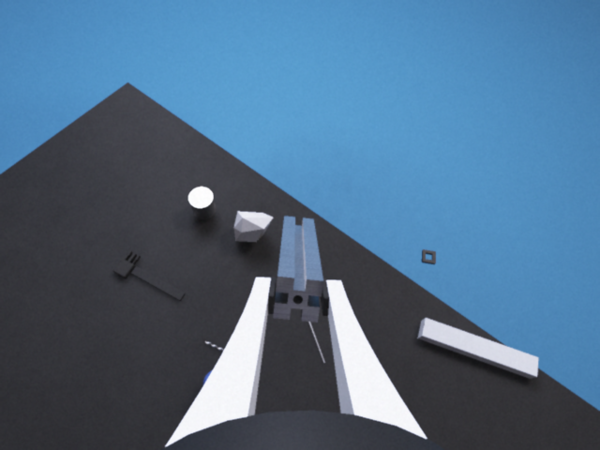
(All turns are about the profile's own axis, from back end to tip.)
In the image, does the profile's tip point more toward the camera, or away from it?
Away

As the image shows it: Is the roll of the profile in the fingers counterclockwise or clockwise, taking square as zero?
Clockwise
